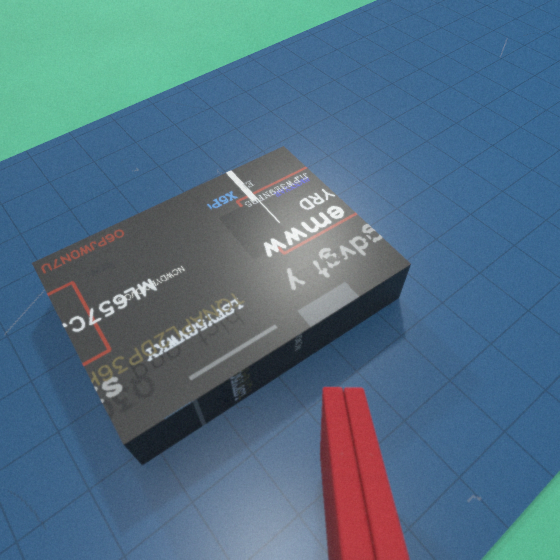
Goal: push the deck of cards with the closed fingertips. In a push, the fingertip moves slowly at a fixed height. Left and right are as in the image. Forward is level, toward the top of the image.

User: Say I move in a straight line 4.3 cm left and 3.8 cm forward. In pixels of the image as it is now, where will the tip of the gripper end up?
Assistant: (190, 296)

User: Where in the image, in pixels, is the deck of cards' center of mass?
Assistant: (223, 281)

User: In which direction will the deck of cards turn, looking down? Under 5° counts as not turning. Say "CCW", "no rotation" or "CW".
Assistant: CW

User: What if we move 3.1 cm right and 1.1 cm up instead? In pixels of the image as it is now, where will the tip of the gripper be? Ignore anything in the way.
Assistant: (476, 404)

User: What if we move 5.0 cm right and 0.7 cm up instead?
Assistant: (547, 410)
